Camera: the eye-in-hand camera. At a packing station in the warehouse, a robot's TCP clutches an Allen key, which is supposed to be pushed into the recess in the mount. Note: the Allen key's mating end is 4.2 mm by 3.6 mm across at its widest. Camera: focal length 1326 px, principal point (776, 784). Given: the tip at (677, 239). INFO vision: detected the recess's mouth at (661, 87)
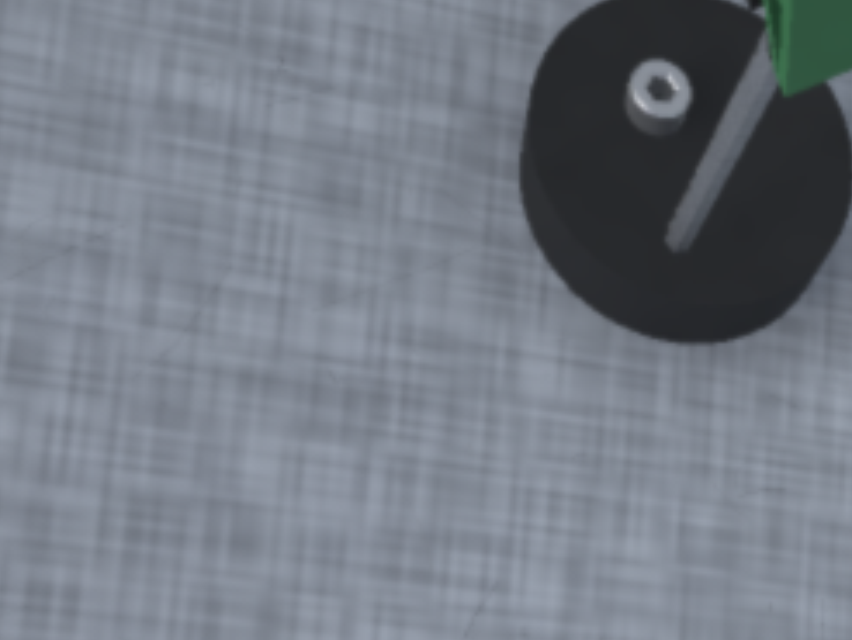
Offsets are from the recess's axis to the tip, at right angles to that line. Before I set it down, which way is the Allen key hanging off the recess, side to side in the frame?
Right
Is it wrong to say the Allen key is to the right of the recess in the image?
No
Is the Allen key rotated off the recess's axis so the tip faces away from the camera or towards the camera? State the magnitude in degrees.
Away, 5°
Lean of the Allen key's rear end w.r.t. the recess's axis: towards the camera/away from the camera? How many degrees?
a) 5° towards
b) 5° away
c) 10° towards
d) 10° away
a
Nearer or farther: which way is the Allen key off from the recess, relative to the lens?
Nearer
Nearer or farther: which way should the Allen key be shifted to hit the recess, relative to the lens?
Farther
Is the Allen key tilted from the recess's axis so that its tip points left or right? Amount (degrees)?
Left, 2°
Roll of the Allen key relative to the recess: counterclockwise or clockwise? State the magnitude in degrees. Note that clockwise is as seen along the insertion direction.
Can't tell exactly from this view: somewhere between 6° clockwise and 28° counterclockwise. I'd look again from closer, or from another side.
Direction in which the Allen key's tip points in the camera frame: [-0.29, 0.03, 0.96]
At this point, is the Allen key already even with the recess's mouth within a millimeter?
Yes
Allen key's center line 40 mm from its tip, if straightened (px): (745, 74)
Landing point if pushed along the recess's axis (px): (677, 240)
